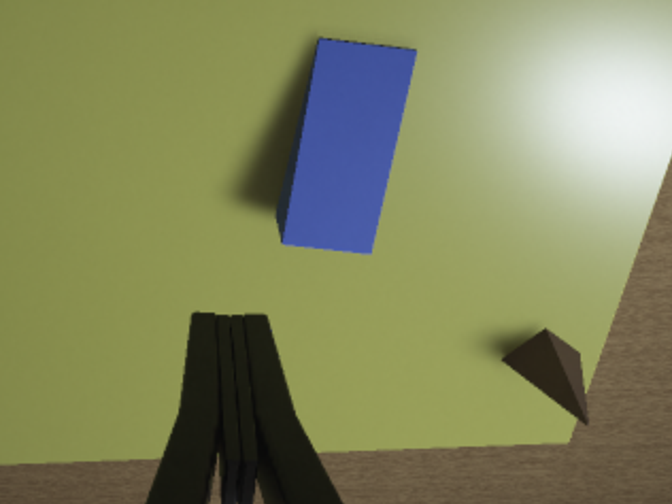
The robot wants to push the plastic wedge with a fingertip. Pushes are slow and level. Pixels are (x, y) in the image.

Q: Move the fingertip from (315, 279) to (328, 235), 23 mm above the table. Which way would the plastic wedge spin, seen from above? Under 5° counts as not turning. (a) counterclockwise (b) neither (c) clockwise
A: b

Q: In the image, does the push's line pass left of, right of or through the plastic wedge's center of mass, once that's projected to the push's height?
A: Through it

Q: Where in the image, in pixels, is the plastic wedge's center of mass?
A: (336, 170)

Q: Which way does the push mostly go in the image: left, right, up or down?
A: up
